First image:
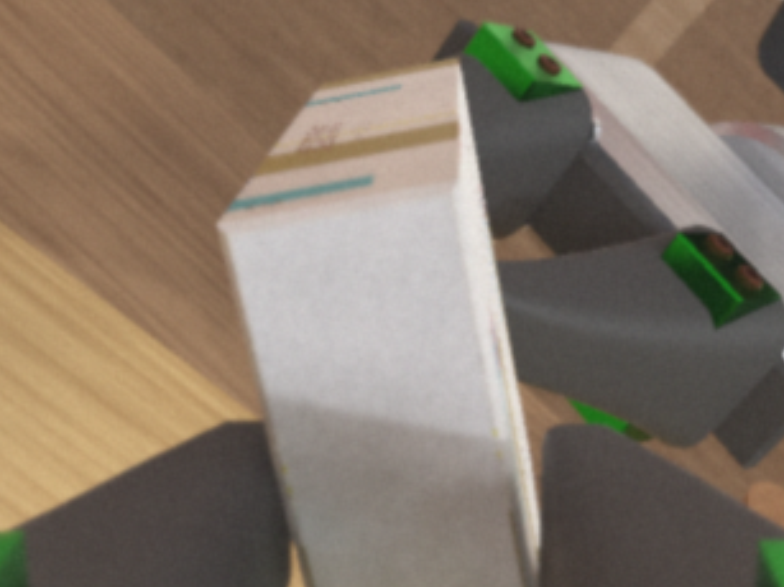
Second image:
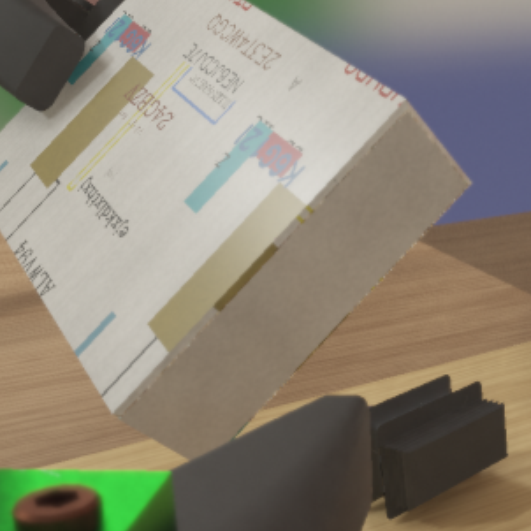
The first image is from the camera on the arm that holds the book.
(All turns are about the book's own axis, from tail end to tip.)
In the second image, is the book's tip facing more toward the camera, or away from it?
toward
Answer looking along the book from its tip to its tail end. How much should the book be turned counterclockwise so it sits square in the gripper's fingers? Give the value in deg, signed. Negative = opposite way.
11.2
